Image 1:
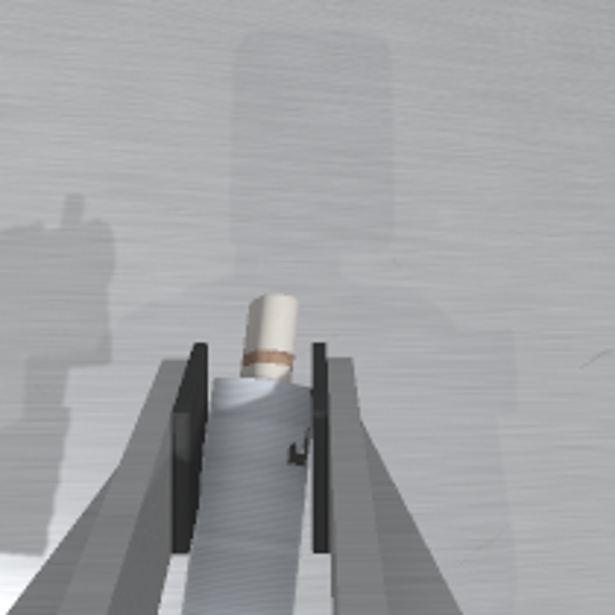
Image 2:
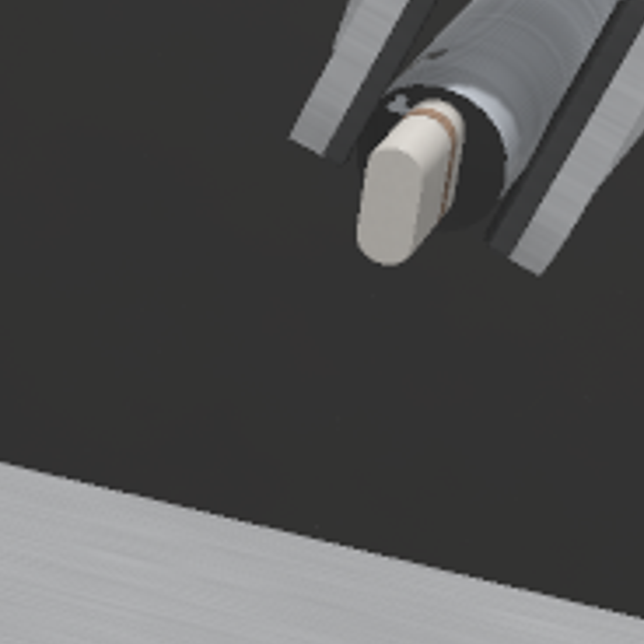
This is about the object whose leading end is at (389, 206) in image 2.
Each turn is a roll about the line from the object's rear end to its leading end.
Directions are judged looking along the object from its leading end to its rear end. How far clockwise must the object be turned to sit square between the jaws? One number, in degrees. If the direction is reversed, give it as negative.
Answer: +19
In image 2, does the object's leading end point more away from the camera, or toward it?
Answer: Toward
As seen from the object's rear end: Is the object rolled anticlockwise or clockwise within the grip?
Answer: Clockwise
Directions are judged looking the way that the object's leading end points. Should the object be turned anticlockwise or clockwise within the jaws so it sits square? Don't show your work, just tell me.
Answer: Anticlockwise
